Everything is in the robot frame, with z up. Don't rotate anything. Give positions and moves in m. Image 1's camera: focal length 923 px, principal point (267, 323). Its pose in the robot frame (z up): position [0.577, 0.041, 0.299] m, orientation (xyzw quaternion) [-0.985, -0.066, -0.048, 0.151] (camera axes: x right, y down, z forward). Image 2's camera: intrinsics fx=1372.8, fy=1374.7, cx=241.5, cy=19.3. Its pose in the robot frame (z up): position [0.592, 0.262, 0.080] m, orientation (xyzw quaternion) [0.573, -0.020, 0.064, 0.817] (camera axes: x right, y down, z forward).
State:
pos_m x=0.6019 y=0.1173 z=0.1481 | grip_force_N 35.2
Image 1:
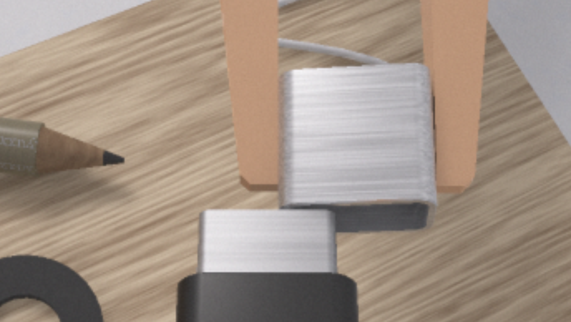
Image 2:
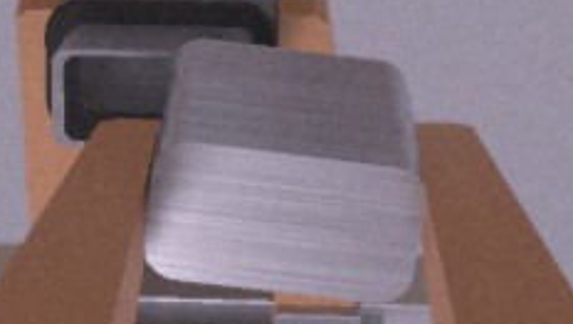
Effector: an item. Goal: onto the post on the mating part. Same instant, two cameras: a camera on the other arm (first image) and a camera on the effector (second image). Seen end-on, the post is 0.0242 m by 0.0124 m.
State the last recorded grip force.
35.2 N
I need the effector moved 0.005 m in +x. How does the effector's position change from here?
x=0.0050 y=0.0000 z=0.0000
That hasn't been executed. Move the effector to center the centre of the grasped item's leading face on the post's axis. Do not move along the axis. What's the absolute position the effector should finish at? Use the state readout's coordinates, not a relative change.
x=0.5858 y=0.1154 z=0.1459
